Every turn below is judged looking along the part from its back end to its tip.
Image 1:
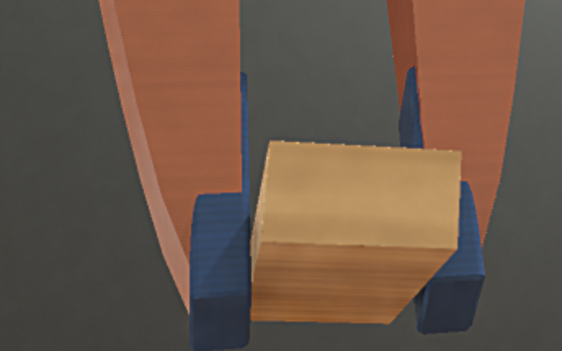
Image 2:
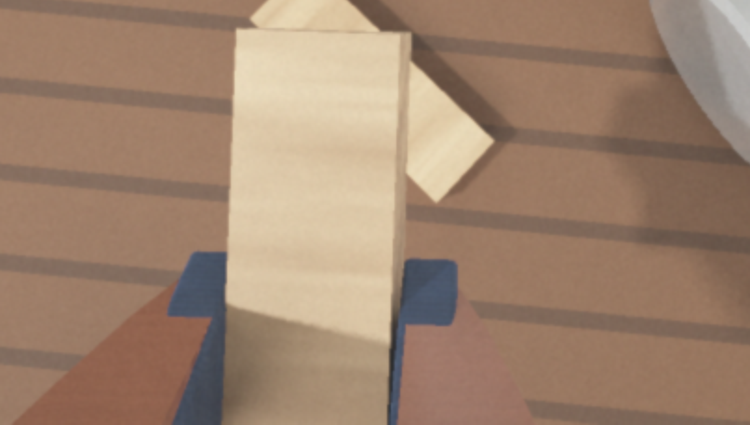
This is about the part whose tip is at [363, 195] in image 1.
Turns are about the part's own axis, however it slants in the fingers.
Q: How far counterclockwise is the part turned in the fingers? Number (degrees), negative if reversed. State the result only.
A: 5.6
